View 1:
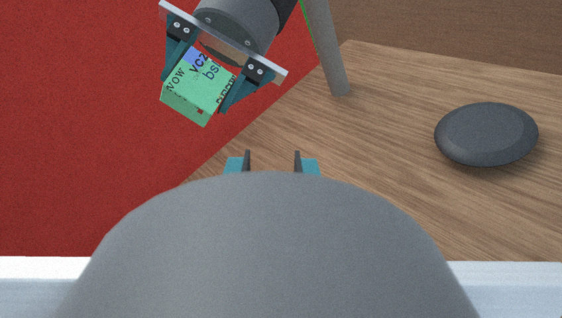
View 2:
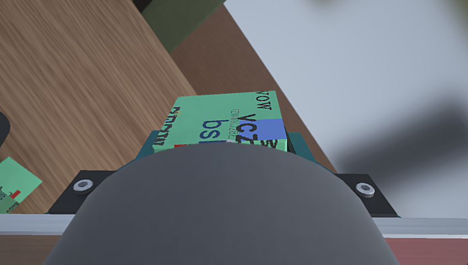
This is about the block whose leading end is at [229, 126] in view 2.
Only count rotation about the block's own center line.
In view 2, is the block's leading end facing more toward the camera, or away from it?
away
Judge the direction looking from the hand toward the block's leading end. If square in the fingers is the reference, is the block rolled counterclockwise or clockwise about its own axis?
counterclockwise
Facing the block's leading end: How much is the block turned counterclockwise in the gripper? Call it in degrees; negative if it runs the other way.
-6
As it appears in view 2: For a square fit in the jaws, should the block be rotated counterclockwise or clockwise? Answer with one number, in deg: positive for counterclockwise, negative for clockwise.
-6
